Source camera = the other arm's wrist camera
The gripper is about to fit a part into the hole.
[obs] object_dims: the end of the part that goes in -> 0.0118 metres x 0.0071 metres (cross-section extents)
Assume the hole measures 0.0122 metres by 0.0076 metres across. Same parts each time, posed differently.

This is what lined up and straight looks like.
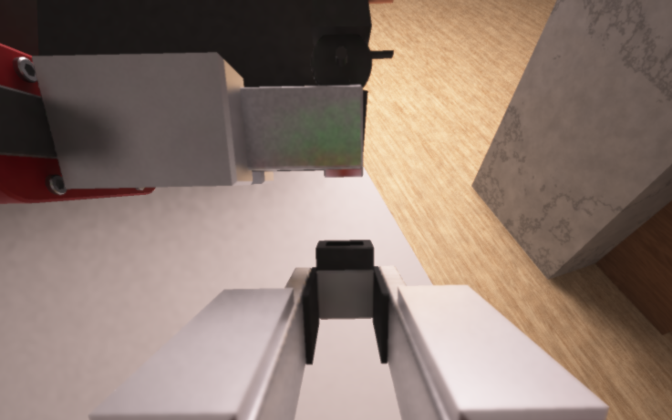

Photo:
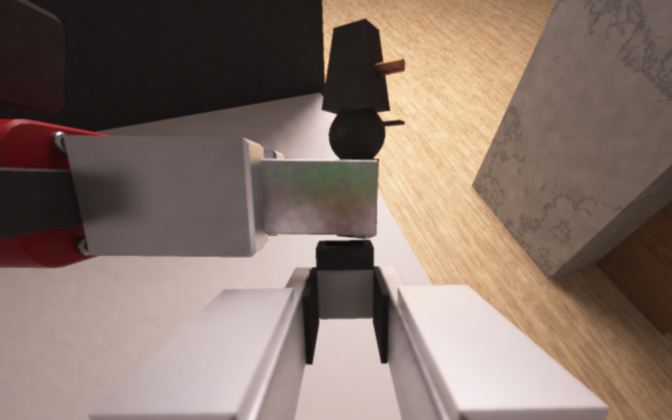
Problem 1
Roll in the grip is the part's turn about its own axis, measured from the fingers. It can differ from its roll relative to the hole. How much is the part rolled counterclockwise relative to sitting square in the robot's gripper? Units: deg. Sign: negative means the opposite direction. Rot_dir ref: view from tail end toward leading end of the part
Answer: -32
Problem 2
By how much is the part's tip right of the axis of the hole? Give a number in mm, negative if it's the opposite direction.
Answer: 3.8
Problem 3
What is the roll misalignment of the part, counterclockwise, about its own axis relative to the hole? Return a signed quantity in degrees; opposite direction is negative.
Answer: -32
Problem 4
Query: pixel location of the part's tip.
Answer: (356, 236)
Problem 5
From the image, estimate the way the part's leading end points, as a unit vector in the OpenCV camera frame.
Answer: [0.01, 0.96, 0.29]

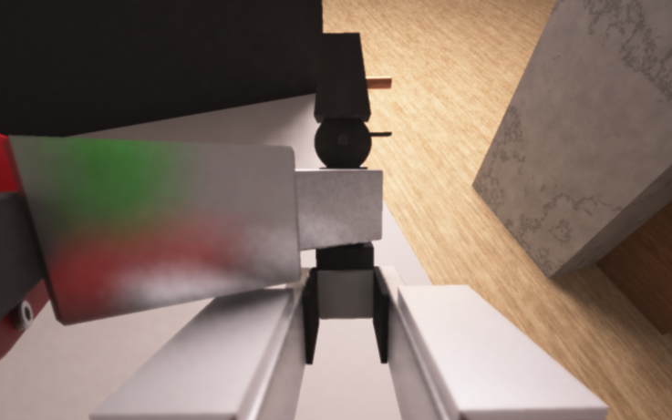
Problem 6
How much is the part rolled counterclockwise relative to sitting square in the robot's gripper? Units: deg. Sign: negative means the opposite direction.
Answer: -32
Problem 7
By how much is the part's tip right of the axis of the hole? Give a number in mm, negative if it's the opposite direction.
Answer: 0.0
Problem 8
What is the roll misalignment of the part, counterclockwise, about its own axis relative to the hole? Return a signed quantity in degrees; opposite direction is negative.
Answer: 0
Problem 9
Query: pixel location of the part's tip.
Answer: (344, 243)
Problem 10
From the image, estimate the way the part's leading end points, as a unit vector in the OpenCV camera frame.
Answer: [0.02, 0.96, 0.28]

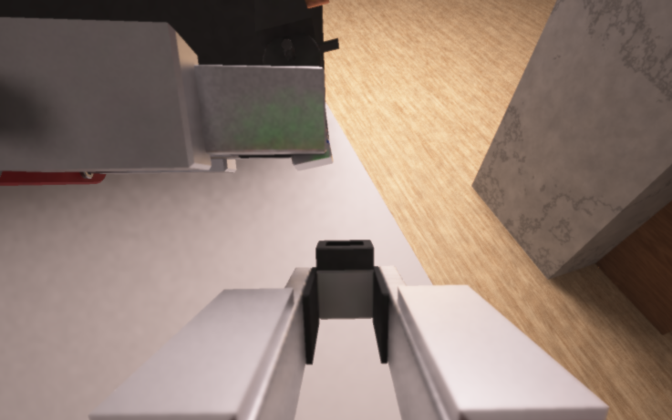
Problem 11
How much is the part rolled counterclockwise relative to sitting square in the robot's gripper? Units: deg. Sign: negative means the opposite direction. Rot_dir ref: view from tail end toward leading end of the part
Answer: -7
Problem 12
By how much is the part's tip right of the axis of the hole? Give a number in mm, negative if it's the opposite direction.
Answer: -8.8
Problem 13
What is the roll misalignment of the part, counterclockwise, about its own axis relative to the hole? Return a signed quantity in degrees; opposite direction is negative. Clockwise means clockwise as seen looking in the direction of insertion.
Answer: -1
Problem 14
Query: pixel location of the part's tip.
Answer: (313, 164)
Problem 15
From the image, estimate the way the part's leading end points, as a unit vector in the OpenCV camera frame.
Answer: [0.20, 0.98, 0.05]

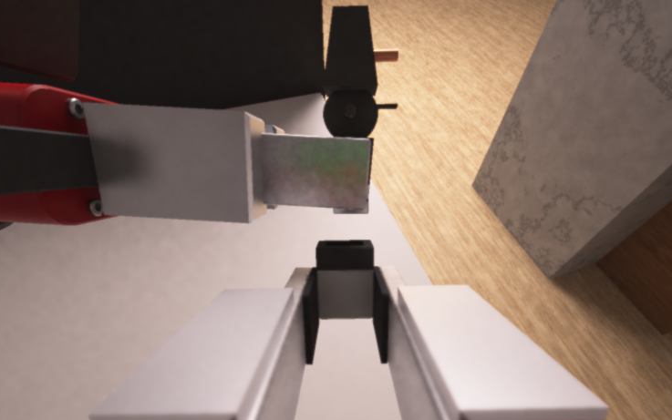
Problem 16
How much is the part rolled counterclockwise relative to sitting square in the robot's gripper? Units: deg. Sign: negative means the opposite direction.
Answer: 0
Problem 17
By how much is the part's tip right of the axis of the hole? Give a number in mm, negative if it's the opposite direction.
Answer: 2.2
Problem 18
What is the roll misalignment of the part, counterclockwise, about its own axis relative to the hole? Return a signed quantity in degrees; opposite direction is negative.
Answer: -2
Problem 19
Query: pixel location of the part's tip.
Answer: (350, 213)
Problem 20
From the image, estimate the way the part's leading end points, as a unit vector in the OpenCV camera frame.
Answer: [0.01, 0.96, 0.29]

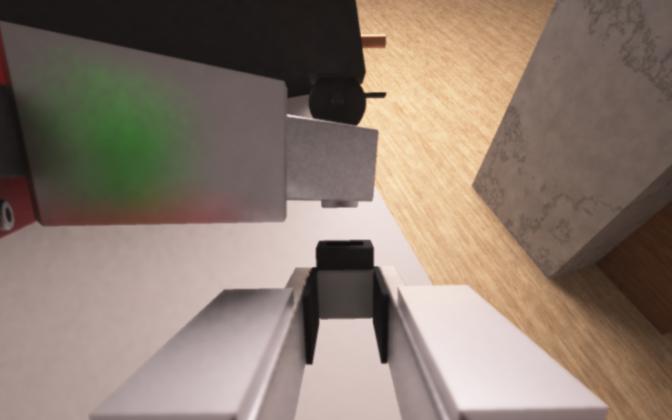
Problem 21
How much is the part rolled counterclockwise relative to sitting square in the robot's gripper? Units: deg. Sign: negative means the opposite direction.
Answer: -29
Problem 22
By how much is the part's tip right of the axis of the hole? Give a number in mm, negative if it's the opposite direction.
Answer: -1.4
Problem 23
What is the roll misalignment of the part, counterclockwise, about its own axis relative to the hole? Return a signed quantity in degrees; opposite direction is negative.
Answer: 2
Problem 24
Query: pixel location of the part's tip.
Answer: (339, 206)
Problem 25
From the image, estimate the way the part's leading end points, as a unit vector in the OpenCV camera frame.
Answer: [0.02, 0.95, 0.31]

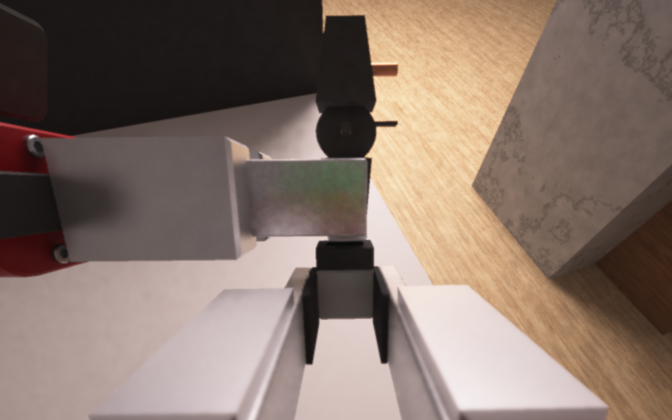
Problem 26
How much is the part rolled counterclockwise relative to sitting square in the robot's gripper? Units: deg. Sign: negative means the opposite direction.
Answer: 0
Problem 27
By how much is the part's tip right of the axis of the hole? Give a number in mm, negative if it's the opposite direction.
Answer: 0.8
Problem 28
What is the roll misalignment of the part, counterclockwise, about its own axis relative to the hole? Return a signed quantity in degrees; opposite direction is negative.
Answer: 0
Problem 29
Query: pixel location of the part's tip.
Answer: (347, 238)
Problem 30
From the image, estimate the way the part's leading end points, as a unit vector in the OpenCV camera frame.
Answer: [0.01, 0.97, 0.25]
